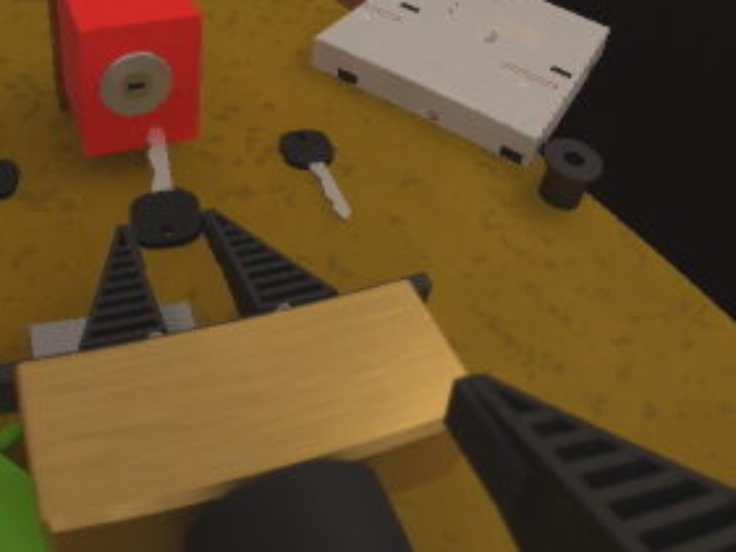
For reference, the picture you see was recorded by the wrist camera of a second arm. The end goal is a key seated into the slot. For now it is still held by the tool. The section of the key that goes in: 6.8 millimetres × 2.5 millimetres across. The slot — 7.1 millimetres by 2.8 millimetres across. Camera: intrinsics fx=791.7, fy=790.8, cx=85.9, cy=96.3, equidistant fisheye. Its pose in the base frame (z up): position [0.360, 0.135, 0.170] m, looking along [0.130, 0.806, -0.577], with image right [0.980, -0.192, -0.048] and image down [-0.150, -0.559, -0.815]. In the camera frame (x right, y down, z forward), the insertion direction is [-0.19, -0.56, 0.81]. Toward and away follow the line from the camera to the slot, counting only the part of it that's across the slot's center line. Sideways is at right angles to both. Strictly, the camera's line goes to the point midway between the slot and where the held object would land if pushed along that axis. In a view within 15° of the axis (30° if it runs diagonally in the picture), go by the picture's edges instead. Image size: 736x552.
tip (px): [153, 129]
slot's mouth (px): [136, 86]
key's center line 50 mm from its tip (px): [166, 229]
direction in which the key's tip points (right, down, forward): [-0.02, -0.59, 0.81]
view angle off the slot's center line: 37 degrees
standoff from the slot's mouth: 23 mm
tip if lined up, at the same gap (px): [152, 122]
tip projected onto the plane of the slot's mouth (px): [138, 93]
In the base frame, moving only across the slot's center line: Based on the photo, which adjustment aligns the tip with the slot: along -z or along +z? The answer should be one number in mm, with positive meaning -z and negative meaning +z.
-3
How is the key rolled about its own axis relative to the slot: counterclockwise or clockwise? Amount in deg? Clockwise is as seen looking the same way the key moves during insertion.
Can't tell exactly from this view: probably between 24 degrees clockwise and 19 degrees counterclockwise. A closer look or another angle would help.
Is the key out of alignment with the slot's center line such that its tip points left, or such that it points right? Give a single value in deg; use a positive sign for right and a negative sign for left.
10
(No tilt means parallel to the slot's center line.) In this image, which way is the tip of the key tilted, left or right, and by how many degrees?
Right, 10 degrees
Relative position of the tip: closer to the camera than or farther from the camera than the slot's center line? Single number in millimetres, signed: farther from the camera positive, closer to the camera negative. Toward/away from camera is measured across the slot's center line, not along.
3
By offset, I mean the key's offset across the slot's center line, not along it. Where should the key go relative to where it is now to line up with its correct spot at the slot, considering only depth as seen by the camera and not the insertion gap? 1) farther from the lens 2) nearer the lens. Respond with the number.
2
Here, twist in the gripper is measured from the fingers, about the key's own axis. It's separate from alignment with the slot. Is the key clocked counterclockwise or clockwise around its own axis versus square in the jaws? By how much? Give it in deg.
Hard to tell from this view: somewhere between 4 degrees clockwise and 39 degrees counterclockwise. I'd look again from closer, or from another side.
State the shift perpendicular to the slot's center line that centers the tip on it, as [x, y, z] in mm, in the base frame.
[-0.6, 0.0, 3.4]
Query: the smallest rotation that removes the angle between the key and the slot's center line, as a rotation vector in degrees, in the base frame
[-1, 0, 10]
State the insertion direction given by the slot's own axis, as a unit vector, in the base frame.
[0.00, 1.00, 0.00]
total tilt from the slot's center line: 10 degrees
